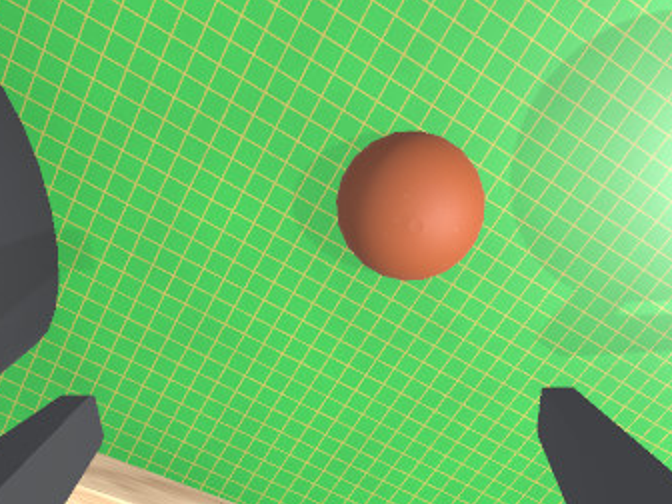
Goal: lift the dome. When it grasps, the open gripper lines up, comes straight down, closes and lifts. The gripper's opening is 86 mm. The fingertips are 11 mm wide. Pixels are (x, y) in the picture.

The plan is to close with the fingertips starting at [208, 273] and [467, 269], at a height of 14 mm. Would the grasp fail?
Yes.
